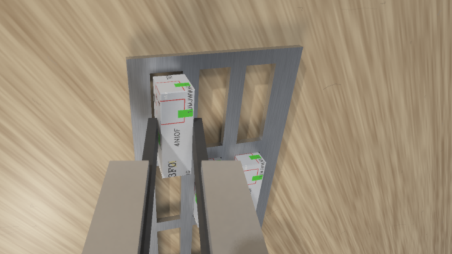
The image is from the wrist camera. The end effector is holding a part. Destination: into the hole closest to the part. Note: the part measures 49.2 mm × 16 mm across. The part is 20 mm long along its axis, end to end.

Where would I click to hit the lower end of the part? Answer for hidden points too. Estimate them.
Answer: (169, 118)
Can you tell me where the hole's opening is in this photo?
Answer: (167, 115)
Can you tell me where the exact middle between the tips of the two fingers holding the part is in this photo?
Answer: (175, 130)
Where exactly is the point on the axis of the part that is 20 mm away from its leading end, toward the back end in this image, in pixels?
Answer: (177, 137)
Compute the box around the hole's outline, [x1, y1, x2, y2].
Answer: [149, 70, 183, 154]
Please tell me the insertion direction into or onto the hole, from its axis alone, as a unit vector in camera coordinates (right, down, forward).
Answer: [-0.22, -0.53, 0.82]
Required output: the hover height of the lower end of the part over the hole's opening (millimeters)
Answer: 3.6 mm
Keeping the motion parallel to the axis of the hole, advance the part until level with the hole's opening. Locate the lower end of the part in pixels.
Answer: (167, 115)
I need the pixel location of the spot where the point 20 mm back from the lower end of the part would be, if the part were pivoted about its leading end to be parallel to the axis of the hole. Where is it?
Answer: (177, 137)
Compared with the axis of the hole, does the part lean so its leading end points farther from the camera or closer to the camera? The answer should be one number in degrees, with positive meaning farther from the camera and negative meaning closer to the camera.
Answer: 0
